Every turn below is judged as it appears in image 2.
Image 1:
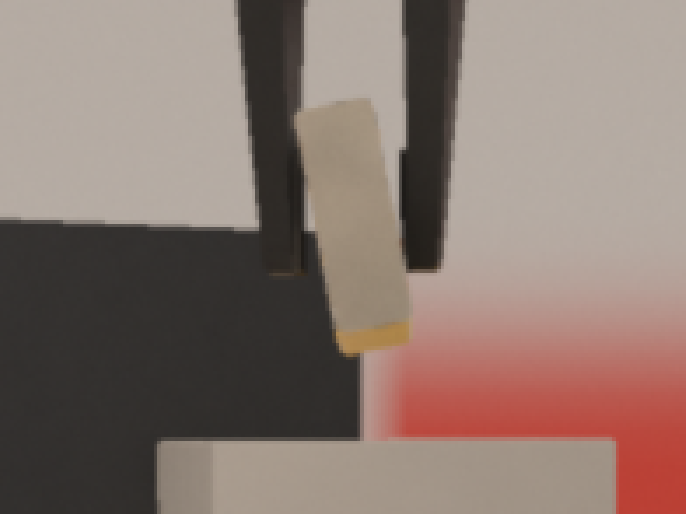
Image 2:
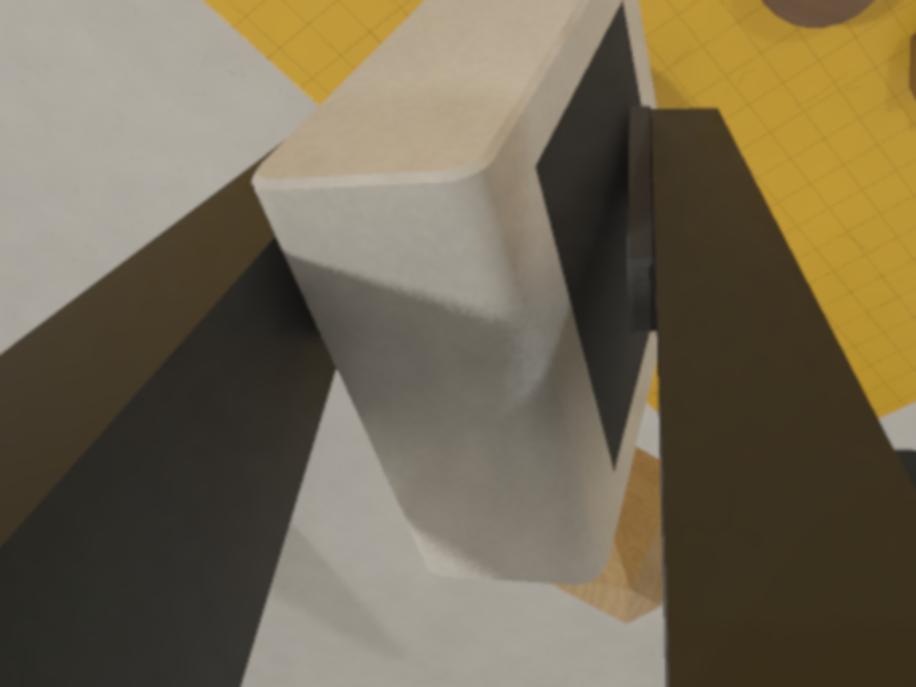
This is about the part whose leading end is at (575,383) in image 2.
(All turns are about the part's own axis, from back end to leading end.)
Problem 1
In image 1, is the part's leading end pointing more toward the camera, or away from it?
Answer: toward
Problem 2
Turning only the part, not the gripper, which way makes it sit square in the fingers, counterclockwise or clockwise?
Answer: counterclockwise
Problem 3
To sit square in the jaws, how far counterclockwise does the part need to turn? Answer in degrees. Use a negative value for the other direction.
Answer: 11
